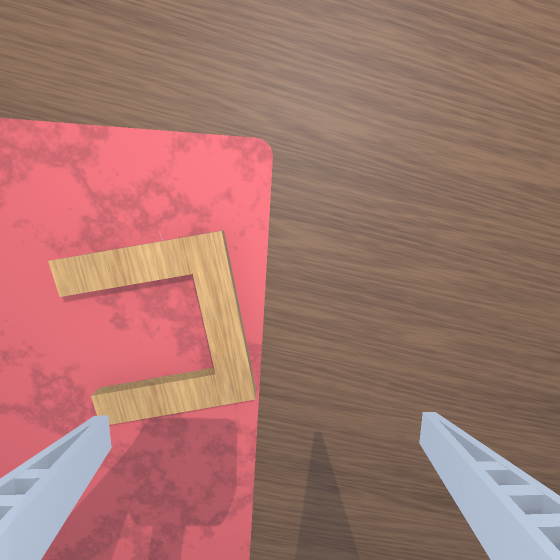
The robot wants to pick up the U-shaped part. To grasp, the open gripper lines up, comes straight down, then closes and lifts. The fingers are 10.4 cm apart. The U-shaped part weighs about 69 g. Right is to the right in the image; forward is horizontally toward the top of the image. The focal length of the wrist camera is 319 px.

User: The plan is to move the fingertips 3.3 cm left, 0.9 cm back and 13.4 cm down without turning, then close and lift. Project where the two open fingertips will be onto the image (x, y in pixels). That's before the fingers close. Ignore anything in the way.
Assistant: (154, 323) and (293, 323)

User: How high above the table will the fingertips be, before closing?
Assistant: 1.5 cm

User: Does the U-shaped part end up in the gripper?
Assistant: No.
